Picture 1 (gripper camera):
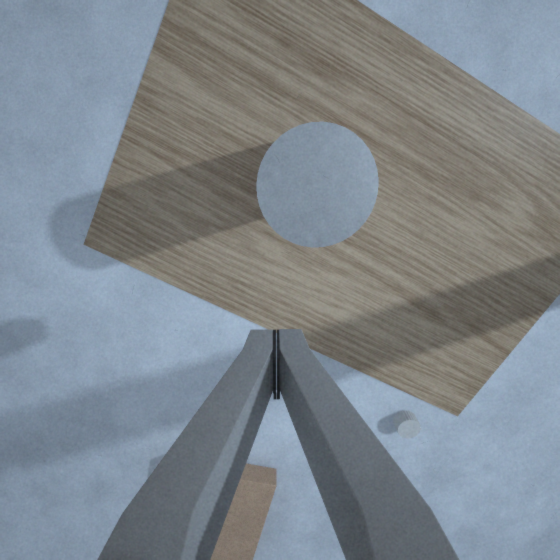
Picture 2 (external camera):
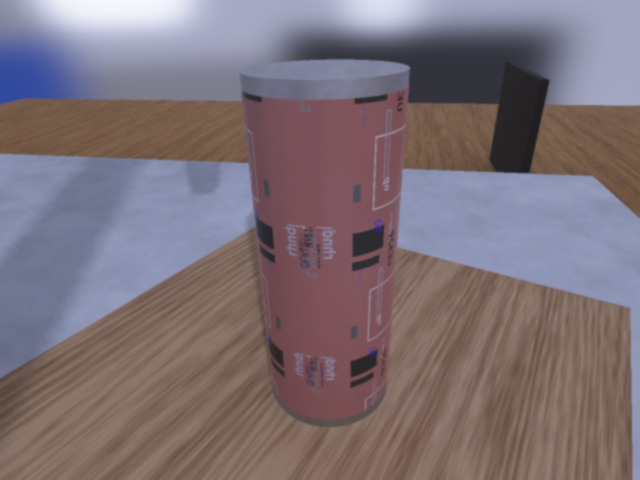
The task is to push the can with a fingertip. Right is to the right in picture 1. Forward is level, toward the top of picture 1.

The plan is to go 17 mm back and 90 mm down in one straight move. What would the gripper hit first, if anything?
Nothing
